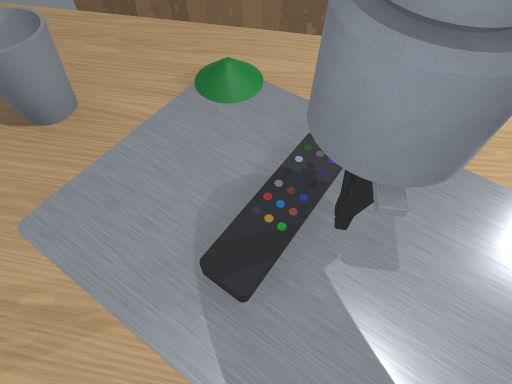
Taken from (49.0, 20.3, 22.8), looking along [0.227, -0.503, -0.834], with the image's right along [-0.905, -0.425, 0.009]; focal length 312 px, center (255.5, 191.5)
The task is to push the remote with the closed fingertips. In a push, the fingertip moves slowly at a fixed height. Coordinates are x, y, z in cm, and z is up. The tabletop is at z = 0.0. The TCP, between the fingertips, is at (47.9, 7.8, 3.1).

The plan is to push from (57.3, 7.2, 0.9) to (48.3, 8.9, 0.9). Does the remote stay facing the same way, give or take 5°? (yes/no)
no
